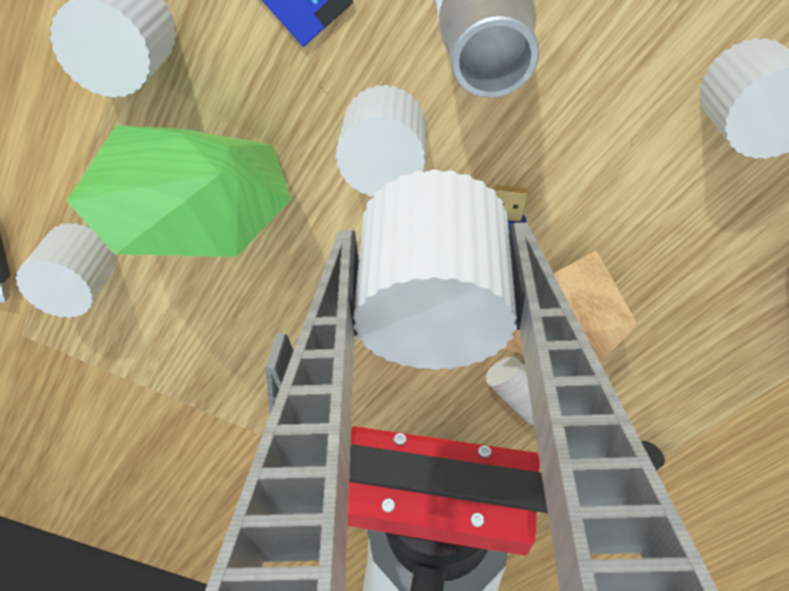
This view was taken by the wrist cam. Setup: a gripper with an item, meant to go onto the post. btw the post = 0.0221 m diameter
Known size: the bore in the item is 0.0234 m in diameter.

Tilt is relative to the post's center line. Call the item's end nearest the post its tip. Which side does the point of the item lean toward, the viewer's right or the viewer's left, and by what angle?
The viewer's right, 3°

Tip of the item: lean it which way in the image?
Left

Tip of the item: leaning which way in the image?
Right

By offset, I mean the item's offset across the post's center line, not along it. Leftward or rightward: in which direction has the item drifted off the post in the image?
Leftward

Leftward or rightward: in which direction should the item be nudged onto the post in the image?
Rightward

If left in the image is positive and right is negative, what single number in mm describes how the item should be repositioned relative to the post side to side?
-17.9 mm

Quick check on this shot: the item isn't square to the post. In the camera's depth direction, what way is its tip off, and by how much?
Toward the camera, 3°

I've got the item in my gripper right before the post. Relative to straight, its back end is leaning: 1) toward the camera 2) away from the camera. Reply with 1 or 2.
2
